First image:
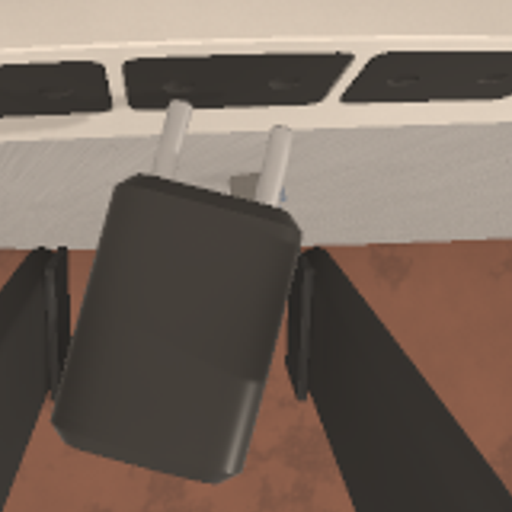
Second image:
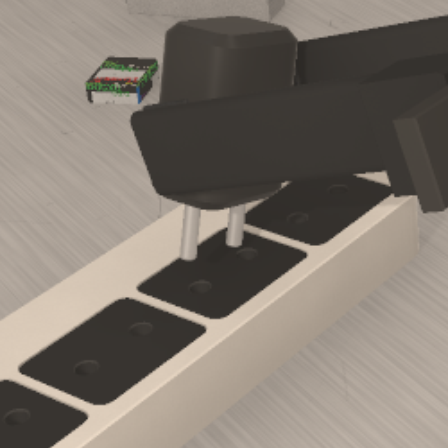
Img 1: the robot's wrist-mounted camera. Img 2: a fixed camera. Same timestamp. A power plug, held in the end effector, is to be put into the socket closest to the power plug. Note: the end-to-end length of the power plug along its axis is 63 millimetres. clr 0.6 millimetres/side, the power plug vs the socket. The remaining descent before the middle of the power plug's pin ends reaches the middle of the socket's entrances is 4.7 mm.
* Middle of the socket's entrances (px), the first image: [233, 84]
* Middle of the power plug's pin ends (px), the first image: [232, 115]
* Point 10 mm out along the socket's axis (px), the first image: [237, 138]
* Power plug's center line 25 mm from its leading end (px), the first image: [198, 249]
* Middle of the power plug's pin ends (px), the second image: [211, 251]
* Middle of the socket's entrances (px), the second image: [223, 270]
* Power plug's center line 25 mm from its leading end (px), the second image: [220, 163]
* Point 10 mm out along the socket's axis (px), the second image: [219, 238]
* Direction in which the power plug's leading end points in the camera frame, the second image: [-0.13, 0.97, 0.19]
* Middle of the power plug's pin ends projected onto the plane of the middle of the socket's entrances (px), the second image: [213, 266]
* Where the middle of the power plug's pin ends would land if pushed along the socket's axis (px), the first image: [231, 91]

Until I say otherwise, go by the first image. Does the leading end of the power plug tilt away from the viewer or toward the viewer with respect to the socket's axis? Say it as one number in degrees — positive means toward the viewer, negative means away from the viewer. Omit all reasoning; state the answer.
-2

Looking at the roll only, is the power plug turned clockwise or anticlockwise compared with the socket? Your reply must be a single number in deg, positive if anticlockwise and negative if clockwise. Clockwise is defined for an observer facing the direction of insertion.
+1

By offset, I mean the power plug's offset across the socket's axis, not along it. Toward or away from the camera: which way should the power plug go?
Toward the camera

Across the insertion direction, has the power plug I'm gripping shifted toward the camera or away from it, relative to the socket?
It has shifted away from the camera.

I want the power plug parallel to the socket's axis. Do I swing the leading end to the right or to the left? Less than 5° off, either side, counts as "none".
Left

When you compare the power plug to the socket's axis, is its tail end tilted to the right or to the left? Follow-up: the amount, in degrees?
Left, 17°

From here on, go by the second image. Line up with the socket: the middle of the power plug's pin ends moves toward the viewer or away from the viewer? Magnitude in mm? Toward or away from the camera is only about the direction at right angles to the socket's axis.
Toward, 3 mm
